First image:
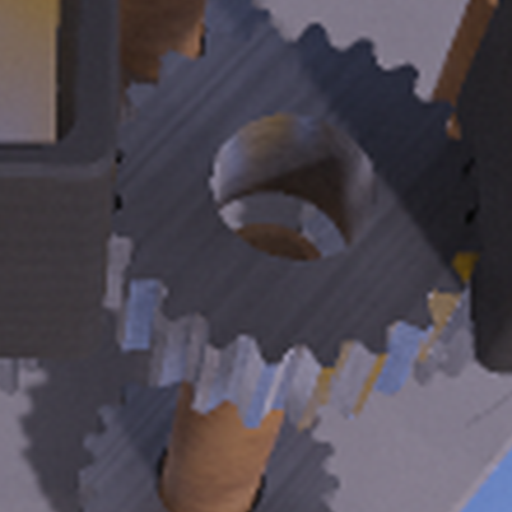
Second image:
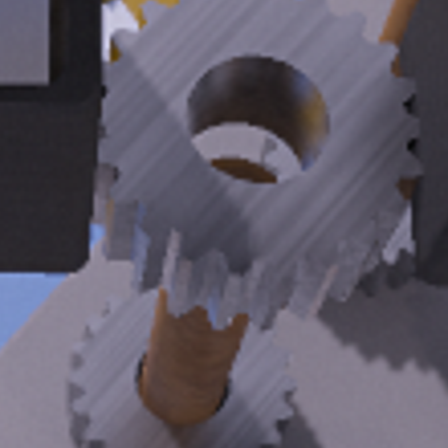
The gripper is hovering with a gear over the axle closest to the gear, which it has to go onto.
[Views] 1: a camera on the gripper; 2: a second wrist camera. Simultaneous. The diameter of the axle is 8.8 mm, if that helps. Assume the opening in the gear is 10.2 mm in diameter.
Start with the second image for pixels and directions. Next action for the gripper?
It's lined up and straight, so guide it straight on.
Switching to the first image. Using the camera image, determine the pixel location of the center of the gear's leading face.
(273, 260)
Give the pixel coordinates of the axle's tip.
(270, 270)
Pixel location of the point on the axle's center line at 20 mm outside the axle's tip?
(310, 128)
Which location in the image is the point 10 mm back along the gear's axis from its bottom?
(293, 192)
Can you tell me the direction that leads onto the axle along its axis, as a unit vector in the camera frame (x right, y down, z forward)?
[-0.03, 0.20, 0.98]
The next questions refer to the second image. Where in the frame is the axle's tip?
(235, 198)
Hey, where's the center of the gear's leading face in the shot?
(239, 182)
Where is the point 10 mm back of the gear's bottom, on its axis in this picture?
(256, 124)
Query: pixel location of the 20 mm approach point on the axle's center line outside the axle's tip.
(271, 75)
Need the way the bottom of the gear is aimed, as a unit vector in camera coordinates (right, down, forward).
[-0.03, 0.20, 0.98]
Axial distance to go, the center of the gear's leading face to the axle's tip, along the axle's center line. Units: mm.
2.3 mm
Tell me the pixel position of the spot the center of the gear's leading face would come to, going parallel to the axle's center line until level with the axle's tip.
(236, 194)
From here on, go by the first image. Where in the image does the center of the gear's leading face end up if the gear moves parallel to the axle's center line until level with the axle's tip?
(269, 274)
